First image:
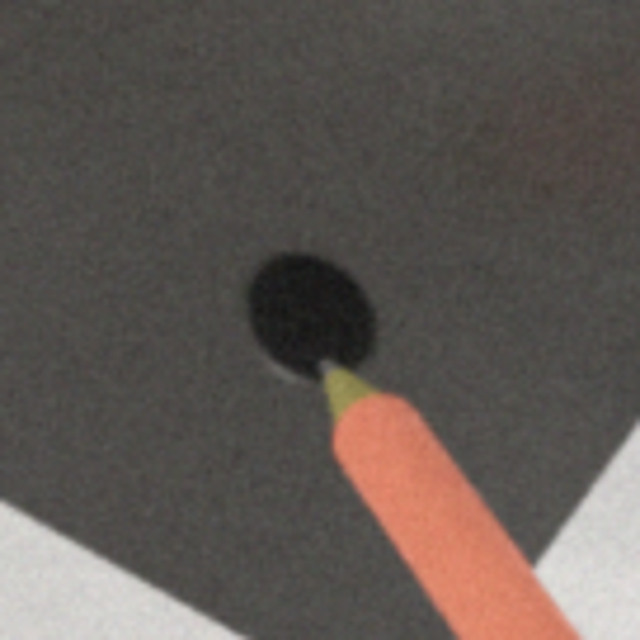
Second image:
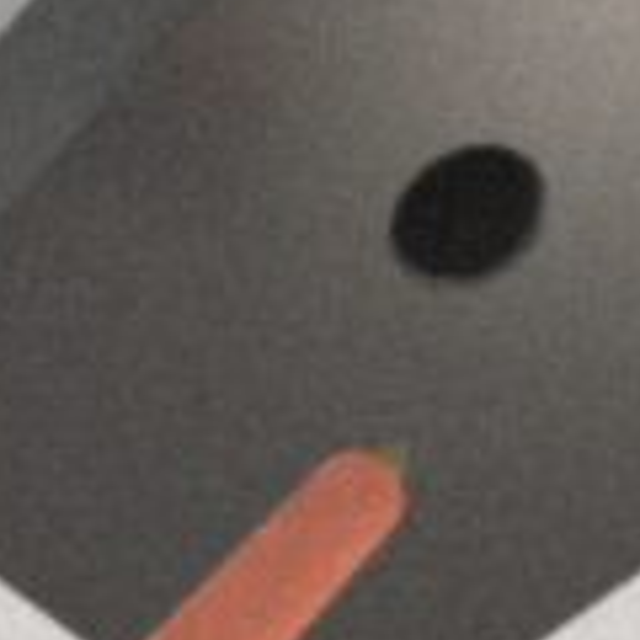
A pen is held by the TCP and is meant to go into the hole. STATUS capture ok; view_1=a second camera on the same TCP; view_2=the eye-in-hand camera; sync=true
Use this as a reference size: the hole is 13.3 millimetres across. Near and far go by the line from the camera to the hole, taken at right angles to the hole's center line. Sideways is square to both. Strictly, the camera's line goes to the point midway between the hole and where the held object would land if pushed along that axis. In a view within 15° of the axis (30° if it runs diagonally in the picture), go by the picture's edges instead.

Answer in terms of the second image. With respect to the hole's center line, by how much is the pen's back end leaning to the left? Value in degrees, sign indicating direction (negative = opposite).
20
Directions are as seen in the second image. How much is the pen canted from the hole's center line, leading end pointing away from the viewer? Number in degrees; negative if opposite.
23
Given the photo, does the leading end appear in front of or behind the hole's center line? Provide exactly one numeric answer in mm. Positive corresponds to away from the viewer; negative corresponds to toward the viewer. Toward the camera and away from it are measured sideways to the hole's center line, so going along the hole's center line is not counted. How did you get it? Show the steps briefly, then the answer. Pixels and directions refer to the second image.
The second image: leading end at [404, 444], hole at [467, 219]
The first image: leading end at [326, 364], hole at [309, 322]
Let g be the gap along the axis, d the offset away from the second image's camera, and s the offset to the right in the second image
s ≈ -11.0 mm
In the second image it looks 15.3 mm out along the axis: 0.5 g + 0.87 d + 0.05 s = 15.3
In the first image it looks 2.4 mm out along the axis: 0.42 g - 0.37 d + 0.83 s = 2.4
Solving: g = 28.9 mm, d = 1.6 mm
Answer: 1.6
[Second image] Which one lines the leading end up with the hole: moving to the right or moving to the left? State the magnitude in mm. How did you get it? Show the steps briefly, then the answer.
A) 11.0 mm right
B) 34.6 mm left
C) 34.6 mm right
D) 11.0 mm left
Leading end at [404, 444], hole at [467, 219]
Gap along the axis ≈ 28.7 mm
Pushed straight in, it lands at [360, 283]
Its miss has a component of 122.2 px to the left
Scale that way ≈ 11.09 px/mm
Offset = 122.2 / 11.09 = 11.0 mm
Answer: A
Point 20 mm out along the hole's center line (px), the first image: [269, 399]
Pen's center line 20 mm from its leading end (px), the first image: [407, 478]
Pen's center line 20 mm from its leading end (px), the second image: [328, 527]
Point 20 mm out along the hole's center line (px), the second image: [506, 326]
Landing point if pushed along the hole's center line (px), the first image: [378, 254]
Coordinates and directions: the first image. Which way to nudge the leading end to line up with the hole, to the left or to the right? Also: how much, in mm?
3.0 mm left
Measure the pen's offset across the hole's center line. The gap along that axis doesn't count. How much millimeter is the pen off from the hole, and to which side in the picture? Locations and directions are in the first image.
3.0 mm to the right
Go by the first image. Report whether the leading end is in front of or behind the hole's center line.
In front
